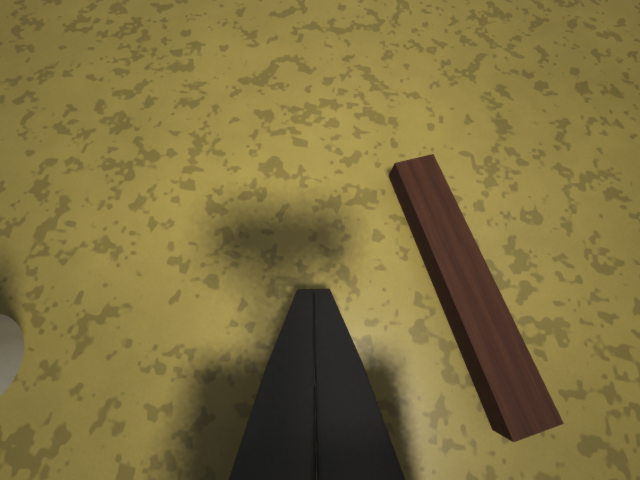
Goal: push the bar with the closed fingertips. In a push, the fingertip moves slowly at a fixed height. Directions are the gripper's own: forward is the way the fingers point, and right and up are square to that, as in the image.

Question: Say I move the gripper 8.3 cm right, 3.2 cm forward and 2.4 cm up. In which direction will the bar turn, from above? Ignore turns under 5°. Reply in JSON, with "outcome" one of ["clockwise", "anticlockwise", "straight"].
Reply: {"outcome": "clockwise"}

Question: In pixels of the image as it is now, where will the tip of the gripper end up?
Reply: [476, 210]

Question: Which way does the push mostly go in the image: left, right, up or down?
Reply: right
